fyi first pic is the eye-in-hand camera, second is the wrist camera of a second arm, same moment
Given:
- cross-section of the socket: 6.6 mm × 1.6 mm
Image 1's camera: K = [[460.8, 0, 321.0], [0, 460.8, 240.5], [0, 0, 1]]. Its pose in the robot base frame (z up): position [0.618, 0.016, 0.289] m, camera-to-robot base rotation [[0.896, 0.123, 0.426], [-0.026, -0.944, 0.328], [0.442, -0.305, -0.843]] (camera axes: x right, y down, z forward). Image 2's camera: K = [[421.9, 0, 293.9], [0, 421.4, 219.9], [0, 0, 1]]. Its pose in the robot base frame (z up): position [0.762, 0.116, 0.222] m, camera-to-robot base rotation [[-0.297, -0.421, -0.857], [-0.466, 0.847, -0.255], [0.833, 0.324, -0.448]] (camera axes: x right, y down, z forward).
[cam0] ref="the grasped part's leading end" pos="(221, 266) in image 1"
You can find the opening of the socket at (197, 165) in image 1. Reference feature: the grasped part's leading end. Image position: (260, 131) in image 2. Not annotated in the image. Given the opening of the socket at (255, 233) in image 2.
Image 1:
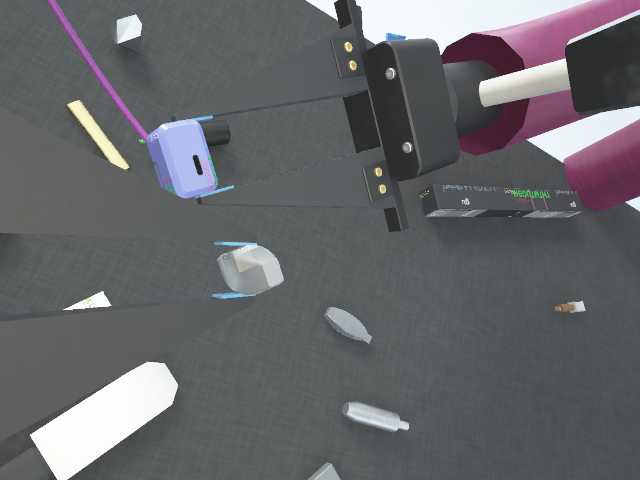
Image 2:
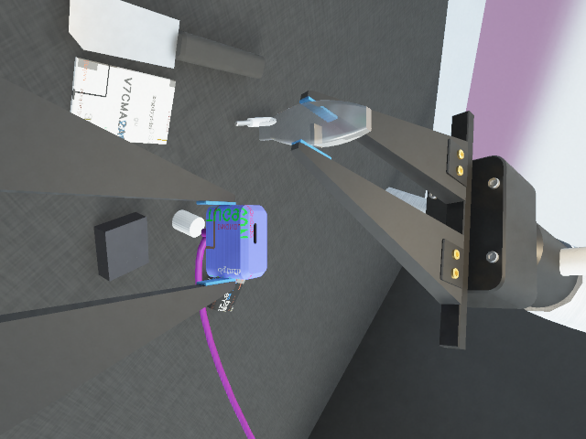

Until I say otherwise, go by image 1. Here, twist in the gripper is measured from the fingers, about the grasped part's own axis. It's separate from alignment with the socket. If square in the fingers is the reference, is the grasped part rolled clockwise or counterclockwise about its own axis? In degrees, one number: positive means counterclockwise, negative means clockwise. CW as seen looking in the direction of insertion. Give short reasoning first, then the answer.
Across its leading end, its midline runs from (218, 257) to (224, 274)
Square in the fingers, that would run from (221, 256) to (220, 275)
So it's rolled about 21° counterclockwise
So: 21
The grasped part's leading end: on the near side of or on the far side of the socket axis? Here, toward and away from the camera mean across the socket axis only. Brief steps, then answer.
Image 1: leading end at (221, 266), socket at (197, 165)
Image 2: leading end at (260, 131), socket at (255, 233)
Let g be the gap along the axis, d the offset away from image 1's camera, and s the offset downward in image 1
s ≈ 34.3 mm
In image 1 it looks -6.9 mm out along the axis: 0.35 g + 0.89 d - 0.29 s = -6.9
In image 2 it looks 0.9 mm out along the axis: 0.84 g - 0.54 d + 0.08 s = 0.9
Solving: g = 0.0 mm, d = 3.4 mm
So: far side
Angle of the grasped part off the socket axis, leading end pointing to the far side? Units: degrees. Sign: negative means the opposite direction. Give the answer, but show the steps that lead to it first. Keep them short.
If it were straight, the grasped part would be seen about 22° from end-on
It's seen about 22° from end-on
Its rear end leans 22 - 22 = 0°
So: 0
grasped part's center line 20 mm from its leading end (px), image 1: (245, 269)
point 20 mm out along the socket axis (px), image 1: (220, 156)
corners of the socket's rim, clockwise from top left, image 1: (192, 156), (197, 154), (203, 174), (198, 175)
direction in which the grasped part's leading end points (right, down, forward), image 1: [-0.55, 0.00, 0.83]
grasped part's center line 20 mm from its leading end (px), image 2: (313, 125)
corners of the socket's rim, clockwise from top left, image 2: (253, 223), (256, 223), (256, 243), (253, 243)
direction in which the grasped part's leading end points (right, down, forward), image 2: [-0.88, 0.00, 0.47]
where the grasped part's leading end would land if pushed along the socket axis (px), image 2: (259, 131)
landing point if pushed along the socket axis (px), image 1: (221, 266)
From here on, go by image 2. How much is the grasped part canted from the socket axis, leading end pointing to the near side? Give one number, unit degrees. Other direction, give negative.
0
